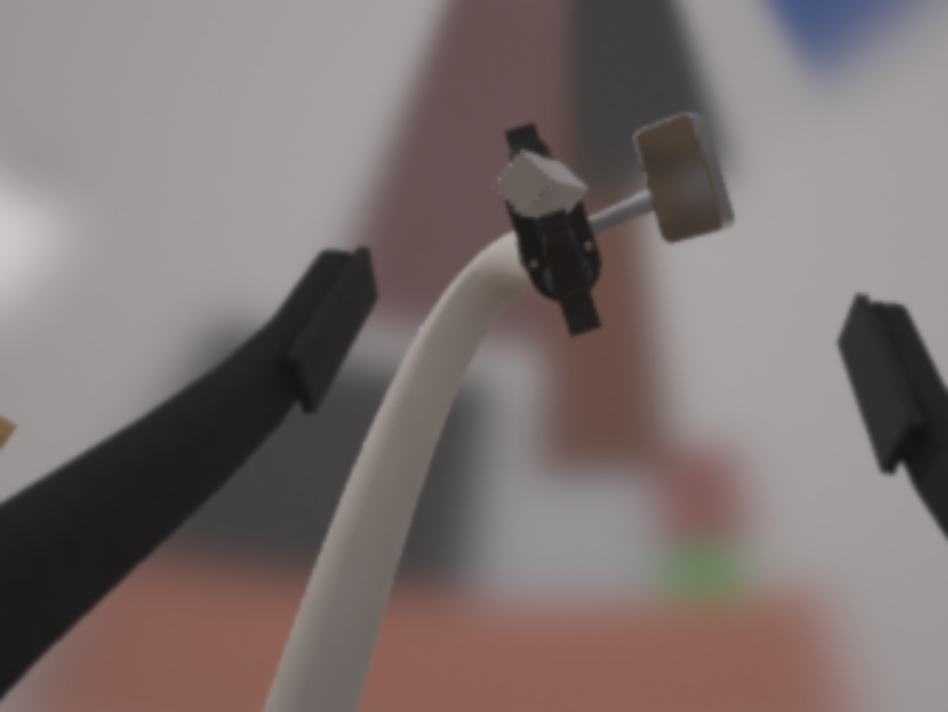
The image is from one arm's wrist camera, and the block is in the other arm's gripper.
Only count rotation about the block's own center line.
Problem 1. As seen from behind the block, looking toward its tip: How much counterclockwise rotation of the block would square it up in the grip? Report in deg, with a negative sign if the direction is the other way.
28

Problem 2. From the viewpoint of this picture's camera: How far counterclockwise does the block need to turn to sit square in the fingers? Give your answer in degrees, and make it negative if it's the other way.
-28

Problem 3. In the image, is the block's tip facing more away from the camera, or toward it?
toward

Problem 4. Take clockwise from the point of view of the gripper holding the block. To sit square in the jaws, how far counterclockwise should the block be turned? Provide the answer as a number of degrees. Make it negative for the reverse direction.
28

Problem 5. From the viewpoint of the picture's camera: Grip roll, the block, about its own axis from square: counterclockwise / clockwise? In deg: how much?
28° counterclockwise
